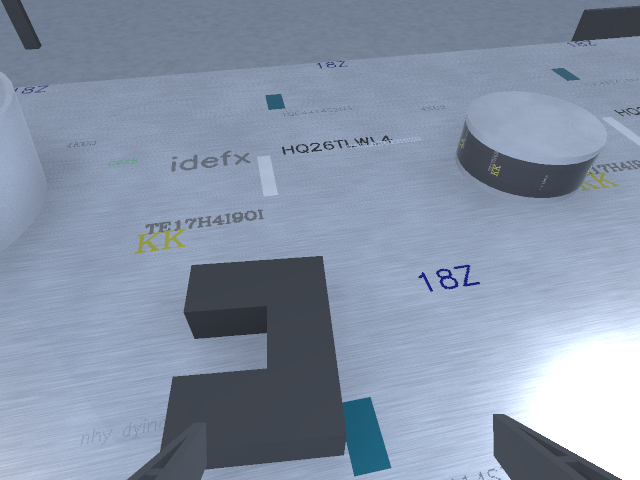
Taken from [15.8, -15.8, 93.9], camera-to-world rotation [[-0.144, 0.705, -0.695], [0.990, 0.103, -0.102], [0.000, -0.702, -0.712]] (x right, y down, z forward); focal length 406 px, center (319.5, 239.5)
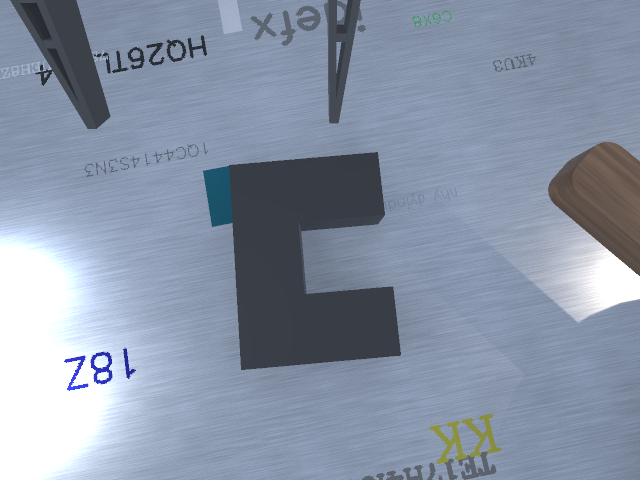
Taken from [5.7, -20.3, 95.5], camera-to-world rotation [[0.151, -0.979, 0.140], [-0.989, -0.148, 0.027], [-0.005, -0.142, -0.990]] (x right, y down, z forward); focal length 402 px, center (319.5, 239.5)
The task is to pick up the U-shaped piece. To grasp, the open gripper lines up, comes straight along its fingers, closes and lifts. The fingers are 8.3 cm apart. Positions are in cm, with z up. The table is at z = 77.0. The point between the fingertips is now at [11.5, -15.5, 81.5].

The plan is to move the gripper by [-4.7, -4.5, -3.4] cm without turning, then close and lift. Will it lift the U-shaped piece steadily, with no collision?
Yes.
